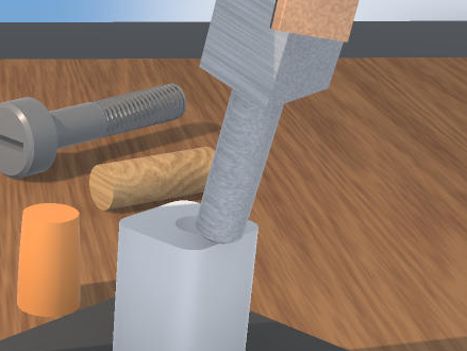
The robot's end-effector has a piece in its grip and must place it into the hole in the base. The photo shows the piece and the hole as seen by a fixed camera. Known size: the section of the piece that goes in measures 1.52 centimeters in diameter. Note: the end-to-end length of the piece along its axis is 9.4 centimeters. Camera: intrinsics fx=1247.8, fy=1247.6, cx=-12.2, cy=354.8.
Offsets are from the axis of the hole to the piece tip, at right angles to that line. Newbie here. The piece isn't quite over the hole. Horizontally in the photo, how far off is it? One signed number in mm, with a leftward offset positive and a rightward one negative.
-5.7 mm
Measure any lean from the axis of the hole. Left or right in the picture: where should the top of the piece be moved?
Left
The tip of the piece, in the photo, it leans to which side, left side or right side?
left
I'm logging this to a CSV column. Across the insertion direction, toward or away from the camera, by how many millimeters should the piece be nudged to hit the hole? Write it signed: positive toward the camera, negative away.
-10.4
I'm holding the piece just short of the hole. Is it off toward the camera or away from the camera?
It's off toward the camera.
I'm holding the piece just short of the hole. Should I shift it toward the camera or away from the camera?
I should shift it away from the camera.
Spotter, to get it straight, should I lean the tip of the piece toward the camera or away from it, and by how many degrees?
Toward the camera, 13°
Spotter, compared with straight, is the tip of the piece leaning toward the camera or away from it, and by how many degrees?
Away from the camera, 13°
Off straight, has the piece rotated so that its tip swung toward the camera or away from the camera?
Away from the camera
